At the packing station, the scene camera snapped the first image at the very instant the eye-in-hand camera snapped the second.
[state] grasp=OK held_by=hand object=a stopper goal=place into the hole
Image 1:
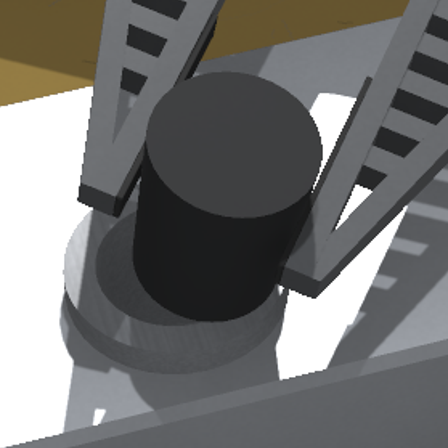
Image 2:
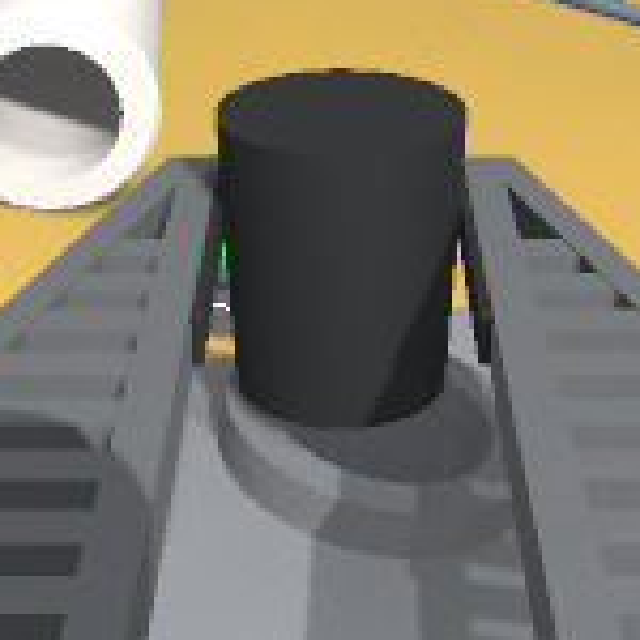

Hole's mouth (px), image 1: (175, 262)
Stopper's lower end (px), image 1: (206, 259)
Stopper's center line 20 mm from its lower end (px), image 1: (229, 164)
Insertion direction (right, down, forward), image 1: [0.03, 0.66, 0.76]
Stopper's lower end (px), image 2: (341, 374)
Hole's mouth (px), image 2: (382, 413)
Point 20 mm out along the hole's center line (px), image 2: (433, 208)
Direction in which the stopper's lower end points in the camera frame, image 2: [0.00, 0.94, 0.33]
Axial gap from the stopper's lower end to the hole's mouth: 2.9 mm
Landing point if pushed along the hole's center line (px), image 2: (334, 402)
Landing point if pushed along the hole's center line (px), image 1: (206, 274)
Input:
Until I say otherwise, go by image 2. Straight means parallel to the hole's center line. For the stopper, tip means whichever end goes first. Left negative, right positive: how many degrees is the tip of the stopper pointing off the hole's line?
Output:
11.7°
